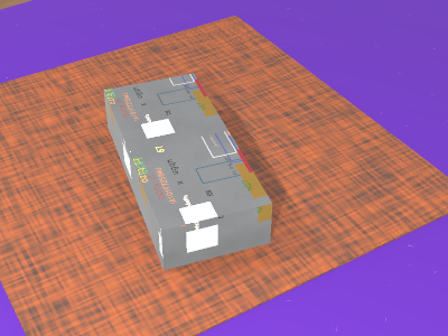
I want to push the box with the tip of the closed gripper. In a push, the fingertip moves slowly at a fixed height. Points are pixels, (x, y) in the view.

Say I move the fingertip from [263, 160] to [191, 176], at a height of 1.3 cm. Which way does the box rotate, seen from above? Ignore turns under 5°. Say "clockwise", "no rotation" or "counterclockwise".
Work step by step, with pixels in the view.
In the view, it goes mostly left.
The center of mass is at [180, 160]. Projected to the push's height, it's at [180, 165].
The push's line passes below the center of mass.
Pushing left, below the center of mass, turns it clockwise.
Answer: clockwise
